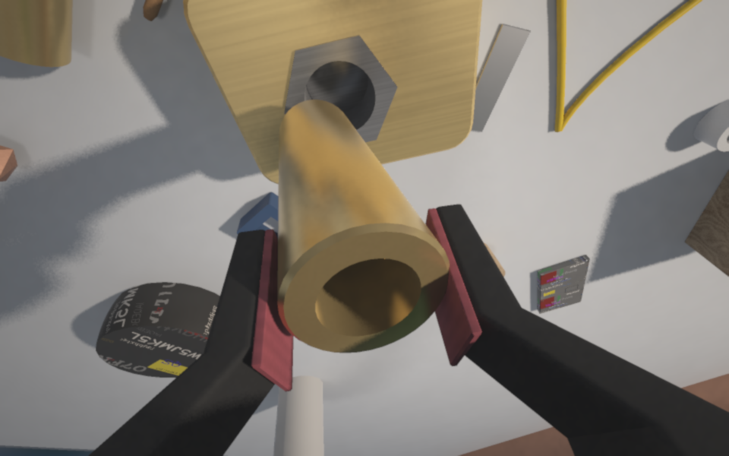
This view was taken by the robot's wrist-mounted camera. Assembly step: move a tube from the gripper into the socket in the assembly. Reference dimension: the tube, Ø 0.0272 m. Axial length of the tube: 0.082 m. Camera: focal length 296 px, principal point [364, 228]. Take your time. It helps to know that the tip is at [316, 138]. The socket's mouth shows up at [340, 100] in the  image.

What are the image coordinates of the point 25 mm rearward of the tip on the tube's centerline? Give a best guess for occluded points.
[324, 163]

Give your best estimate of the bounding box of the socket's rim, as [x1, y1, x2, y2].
[304, 61, 375, 133]

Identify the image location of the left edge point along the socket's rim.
[304, 101]

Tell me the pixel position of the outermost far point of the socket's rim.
[341, 134]

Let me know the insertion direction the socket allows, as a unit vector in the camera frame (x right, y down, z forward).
[-0.12, -0.68, 0.73]

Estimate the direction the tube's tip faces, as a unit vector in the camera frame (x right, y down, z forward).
[-0.23, -0.55, 0.80]

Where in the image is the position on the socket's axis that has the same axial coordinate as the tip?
[342, 115]

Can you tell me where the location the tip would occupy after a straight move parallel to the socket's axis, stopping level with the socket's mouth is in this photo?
[316, 121]

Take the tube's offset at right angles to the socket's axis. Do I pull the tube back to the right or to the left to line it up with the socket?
right

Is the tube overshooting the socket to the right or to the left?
left

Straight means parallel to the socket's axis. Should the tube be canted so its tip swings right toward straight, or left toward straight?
Right

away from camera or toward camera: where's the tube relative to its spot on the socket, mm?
away from camera, 8.2 mm

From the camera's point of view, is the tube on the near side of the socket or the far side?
The far side.

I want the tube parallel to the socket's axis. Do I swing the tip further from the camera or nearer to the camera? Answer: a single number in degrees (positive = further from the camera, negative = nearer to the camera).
-8
